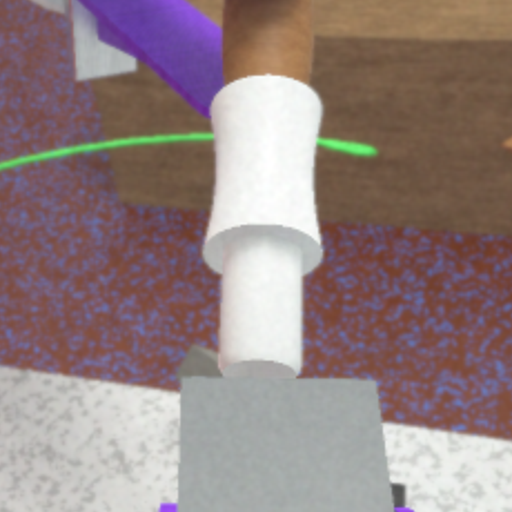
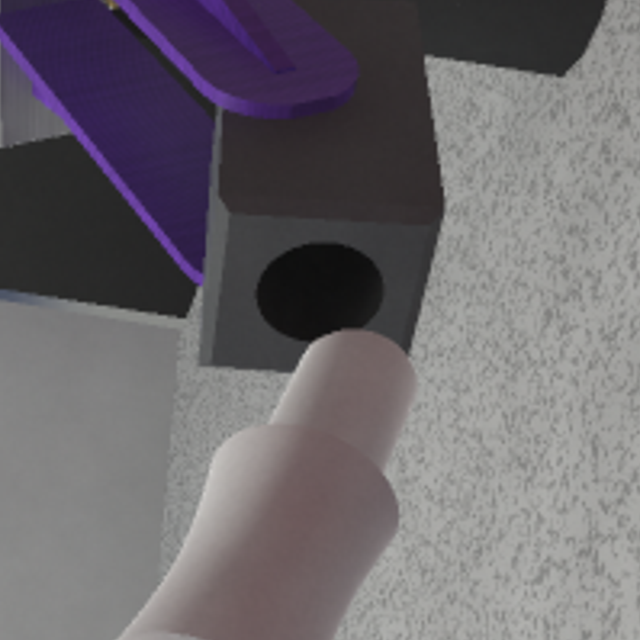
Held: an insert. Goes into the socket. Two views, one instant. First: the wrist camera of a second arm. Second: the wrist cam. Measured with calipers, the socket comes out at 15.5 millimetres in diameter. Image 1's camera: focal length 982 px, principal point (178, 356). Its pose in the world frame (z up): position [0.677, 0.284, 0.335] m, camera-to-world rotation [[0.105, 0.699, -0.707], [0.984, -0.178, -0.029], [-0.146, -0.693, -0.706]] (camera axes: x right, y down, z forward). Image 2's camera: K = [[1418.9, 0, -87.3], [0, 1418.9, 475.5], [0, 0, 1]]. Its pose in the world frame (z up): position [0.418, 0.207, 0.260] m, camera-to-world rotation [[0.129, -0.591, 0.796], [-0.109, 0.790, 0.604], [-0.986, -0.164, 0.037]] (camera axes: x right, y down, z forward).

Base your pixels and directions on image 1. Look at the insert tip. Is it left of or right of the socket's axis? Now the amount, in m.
Left, 0.0006 m

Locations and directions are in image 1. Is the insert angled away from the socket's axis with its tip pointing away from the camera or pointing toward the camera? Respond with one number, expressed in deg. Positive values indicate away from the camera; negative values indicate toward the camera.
+17.7

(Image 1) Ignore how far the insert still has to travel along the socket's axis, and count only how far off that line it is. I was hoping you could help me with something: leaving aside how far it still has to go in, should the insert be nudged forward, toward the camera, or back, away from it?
forward

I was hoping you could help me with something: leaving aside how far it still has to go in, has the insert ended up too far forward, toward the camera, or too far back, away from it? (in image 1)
back

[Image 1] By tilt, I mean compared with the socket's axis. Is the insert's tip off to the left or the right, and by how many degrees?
The left, 3.4°

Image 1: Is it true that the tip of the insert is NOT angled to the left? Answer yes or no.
no

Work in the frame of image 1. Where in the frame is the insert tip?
(259, 374)

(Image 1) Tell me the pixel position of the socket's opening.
(265, 430)

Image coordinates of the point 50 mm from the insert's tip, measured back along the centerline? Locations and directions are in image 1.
(265, 126)

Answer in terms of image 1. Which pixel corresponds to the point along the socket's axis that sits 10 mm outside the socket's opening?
(263, 379)

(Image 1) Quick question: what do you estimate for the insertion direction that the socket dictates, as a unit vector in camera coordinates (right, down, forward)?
[-0.03, 0.75, -0.67]

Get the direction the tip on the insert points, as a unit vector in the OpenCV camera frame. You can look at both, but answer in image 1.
[-0.06, 0.91, -0.40]

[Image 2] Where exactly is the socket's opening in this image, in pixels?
(319, 293)

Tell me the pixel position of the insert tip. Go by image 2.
(361, 371)

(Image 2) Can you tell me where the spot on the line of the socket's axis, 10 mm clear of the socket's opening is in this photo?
(320, 343)

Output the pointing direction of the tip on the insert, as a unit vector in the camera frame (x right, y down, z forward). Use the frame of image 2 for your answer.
[0.48, -0.65, 0.59]

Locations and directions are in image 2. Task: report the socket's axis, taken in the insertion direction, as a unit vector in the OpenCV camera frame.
[0.18, -0.69, 0.70]

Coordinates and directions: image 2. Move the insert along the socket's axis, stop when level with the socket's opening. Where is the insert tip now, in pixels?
(357, 295)

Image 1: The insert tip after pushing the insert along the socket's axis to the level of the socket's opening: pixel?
(262, 448)

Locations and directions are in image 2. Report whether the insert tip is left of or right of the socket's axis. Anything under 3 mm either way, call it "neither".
Right

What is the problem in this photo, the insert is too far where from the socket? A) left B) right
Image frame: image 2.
B

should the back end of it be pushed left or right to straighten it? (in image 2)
right

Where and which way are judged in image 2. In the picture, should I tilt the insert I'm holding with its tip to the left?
Yes
